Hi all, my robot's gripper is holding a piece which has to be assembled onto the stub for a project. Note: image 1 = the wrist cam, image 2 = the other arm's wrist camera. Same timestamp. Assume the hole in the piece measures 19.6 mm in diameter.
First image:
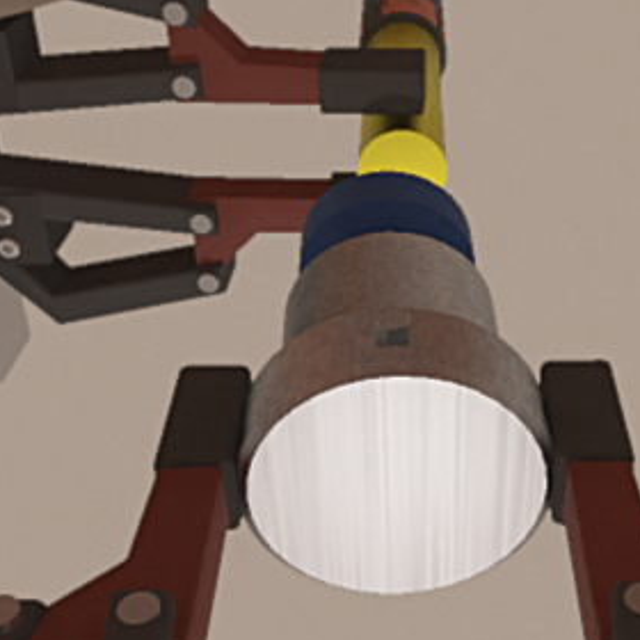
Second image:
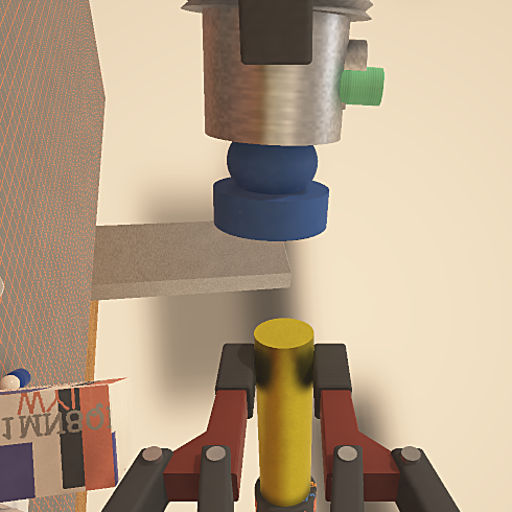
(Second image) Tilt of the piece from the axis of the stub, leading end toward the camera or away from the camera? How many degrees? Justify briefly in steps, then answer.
If it were straight, the piece would be seen about 71° from end-on
It's seen about 73° from end-on
Its rear end leans 73 - 71 = 2° away from the camera, so its leading end points toward the camera
Answer: toward, 2 degrees

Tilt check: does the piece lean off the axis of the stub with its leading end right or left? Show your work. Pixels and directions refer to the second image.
Leading end at (270, 223)
30 mm back along its center line: (274, 102)
If it were straight, that would be at (268, 102)
The difference has a component of 6.2 px right
At about 4.17 px/mm, that's 6.2 / 4.17 = 1.5 mm
Its rear end leans asin(1.5 / 30) = 3° that way, so its leading end points left
Answer: left

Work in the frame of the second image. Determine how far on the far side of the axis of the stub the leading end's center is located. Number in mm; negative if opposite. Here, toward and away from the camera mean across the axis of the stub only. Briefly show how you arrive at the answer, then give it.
The second image: leading end at (270, 223), stub at (284, 332)
The first image: leading end at (386, 244), stub at (402, 172)
Let g be the gap along the axis, d the offset away from the second image's camera, and s the offset to the right in the second image
s ≈ -3.4 mm
In the second image it looks 28.9 mm out along the axis: 0.86 g + 0.5 d + 0.01 s = 28.9
In the first image it looks -2.8 mm across the axis (right is positive): 1.0 d + 0.05 s = -2.8
Solving: g = 35.2 mm, d = -2.6 mm
Answer: -2.6

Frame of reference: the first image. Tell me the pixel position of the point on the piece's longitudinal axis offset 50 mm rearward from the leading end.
(395, 437)

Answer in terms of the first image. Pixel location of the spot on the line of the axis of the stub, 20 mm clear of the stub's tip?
(402, 219)

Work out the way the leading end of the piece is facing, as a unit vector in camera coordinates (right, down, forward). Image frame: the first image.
[-0.06, -0.58, 0.82]

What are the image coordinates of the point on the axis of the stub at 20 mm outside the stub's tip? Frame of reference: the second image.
(283, 271)

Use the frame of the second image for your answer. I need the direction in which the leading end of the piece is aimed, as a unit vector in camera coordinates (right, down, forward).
[-0.05, 0.90, 0.44]

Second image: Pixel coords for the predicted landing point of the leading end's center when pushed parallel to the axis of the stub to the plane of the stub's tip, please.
(272, 337)

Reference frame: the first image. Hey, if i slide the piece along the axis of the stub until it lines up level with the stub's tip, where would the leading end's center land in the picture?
(388, 157)

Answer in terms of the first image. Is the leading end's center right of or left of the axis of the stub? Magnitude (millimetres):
left, 2.8 mm
